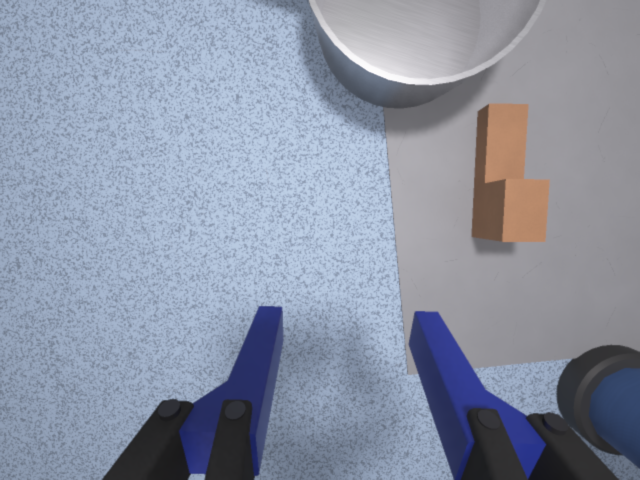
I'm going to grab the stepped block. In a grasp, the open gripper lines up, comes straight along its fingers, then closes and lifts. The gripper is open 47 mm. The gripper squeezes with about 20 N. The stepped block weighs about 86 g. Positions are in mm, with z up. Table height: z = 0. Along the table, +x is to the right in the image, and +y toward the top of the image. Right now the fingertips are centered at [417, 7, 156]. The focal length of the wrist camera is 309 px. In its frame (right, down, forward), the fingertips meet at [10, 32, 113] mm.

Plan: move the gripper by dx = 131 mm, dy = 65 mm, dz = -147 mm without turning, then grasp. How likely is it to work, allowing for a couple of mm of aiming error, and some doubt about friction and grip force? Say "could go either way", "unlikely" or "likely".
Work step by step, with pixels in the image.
Open fingertips: [466, 184] and [523, 186]
Their height above the table: 9 mm
Way in: clear.
The fingers overlap it by 42 mm from their tips.
Width at the pads: 30 mm
Once gripped, the pads press on it head-on.
Weight: about 86 g
Center of mass: [504, 188]
The pads can hold that.
Answer: likely
